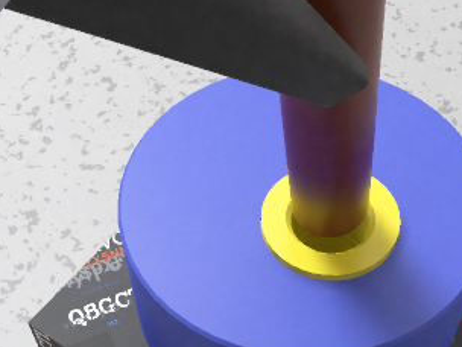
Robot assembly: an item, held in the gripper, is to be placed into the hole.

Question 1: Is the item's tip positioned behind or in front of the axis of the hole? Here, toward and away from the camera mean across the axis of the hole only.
behind
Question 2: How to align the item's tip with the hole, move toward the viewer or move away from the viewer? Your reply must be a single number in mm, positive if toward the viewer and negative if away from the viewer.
2
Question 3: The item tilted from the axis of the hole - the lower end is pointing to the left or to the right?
right
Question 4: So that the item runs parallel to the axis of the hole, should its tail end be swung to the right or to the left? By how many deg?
right, 3.2°
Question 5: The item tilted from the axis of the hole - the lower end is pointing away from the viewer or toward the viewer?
away
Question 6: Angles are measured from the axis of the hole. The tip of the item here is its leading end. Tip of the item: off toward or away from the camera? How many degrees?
Away, 14.2°
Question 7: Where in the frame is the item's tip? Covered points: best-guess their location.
(330, 201)
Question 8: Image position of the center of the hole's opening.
(330, 217)
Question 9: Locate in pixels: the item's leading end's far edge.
(333, 166)
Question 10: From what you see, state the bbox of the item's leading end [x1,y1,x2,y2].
[291, 166, 369, 237]
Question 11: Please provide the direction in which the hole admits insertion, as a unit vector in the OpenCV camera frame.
[0.00, 0.45, 0.89]
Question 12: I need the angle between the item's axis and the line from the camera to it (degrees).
26.2°
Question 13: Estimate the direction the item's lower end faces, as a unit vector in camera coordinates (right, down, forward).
[0.09, 0.23, 0.97]
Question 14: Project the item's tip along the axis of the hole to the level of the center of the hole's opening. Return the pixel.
(328, 212)
